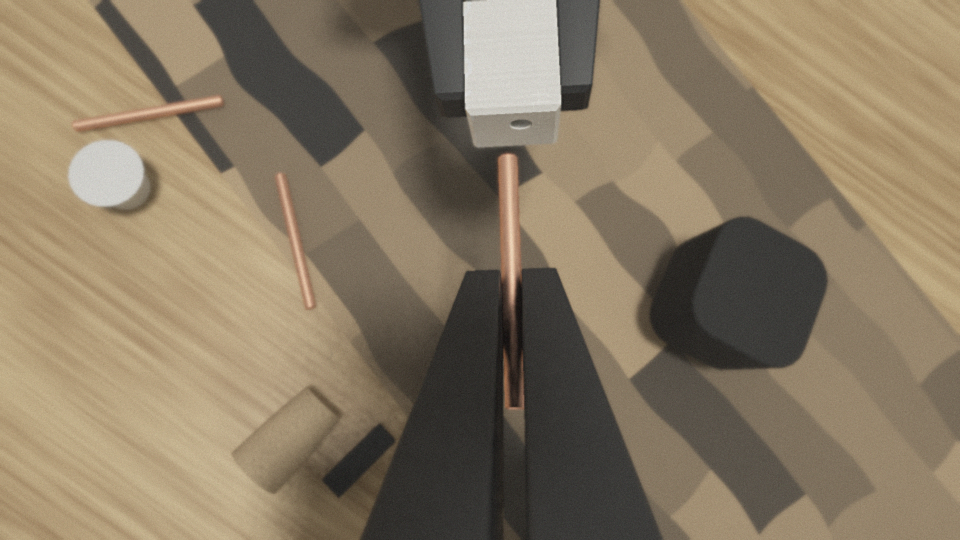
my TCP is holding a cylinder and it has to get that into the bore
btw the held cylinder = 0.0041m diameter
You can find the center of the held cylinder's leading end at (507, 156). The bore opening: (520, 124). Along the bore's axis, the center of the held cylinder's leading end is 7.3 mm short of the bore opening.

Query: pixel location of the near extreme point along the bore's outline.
(520, 119)

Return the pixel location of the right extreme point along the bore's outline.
(531, 123)

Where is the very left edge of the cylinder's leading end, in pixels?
(500, 156)

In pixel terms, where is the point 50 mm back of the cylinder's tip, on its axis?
(515, 399)

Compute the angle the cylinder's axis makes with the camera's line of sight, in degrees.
68 deg

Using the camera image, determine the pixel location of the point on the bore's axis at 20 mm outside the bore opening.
(524, 214)

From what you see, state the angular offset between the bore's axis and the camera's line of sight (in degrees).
65 deg

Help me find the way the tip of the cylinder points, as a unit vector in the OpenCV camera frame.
[-0.02, -0.98, 0.20]

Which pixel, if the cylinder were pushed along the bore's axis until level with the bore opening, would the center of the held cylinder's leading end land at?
(506, 124)

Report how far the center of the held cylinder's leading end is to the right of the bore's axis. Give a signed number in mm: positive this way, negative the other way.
-3

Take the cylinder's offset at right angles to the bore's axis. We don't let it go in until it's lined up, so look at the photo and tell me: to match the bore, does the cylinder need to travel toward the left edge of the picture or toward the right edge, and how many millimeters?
Toward the right edge, 3 mm
